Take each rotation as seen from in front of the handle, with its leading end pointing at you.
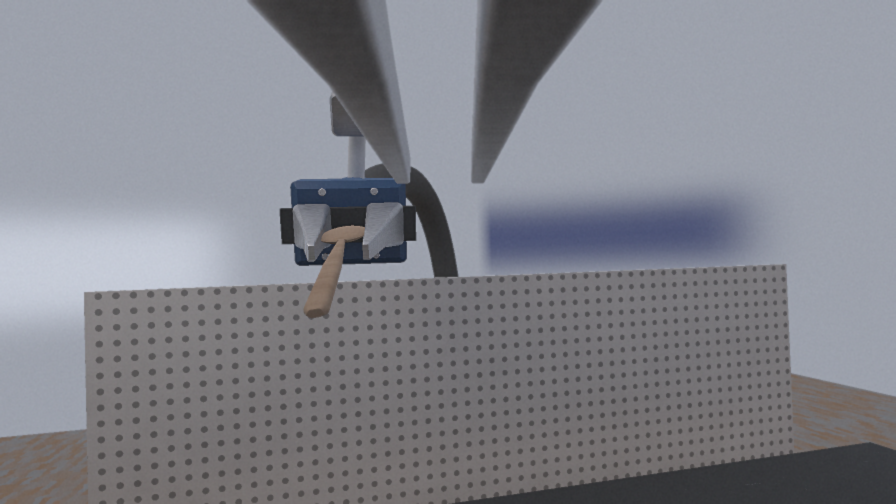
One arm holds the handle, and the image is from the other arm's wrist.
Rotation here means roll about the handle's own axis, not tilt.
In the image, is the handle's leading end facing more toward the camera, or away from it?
toward
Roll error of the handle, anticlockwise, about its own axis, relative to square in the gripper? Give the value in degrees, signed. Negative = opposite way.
+6.5
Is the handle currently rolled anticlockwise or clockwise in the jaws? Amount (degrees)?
anticlockwise, 6.5°
